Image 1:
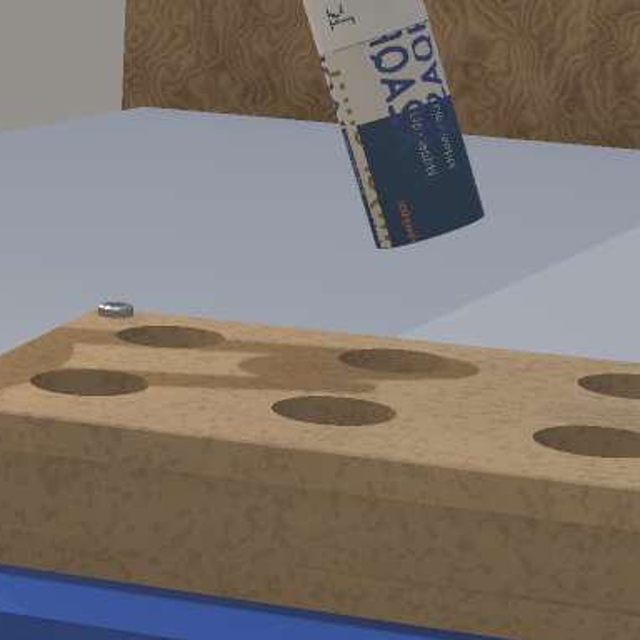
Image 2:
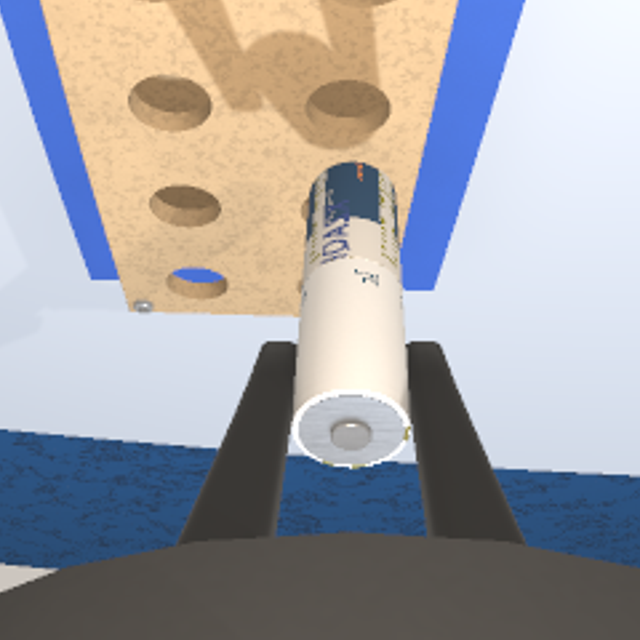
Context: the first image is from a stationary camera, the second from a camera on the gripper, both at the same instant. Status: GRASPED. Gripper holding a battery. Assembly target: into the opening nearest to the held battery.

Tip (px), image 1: (430, 232)
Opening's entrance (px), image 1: (395, 360)
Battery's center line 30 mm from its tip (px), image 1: (378, 55)
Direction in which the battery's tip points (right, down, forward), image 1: [0.31, 0.94, 0.16]
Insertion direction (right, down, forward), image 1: [-0.03, 0.96, 0.27]
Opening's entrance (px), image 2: (348, 109)
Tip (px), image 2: (352, 197)
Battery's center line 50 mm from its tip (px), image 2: (351, 363)
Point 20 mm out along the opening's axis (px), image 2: (347, 180)
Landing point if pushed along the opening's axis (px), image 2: (352, 121)
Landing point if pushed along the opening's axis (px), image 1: (421, 361)
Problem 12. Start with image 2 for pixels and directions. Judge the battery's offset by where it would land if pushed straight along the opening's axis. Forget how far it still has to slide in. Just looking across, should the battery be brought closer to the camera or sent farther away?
closer
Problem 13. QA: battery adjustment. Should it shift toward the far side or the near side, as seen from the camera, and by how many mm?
Near side, 4.2 mm
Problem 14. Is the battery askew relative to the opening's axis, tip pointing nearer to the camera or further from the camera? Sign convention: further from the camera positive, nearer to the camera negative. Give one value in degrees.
20
